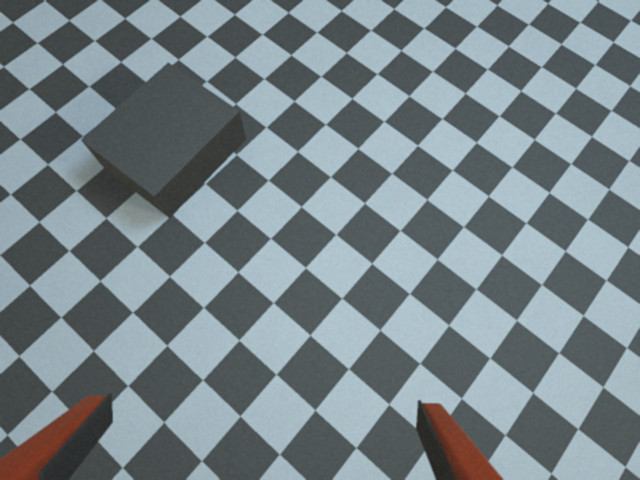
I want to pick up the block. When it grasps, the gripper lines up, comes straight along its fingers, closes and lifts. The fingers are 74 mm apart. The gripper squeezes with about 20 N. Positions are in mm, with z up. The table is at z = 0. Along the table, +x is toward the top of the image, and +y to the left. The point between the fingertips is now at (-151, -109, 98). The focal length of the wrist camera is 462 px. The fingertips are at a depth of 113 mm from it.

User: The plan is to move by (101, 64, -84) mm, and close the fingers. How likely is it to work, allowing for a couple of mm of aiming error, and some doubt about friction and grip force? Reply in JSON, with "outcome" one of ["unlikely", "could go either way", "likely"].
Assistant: {"outcome": "unlikely"}

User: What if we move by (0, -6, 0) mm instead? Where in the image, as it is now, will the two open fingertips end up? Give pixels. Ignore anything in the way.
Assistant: (136, 407) and (439, 414)

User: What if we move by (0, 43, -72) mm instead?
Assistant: (73, 410) and (265, 414)

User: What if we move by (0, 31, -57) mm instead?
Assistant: (86, 409) and (295, 414)
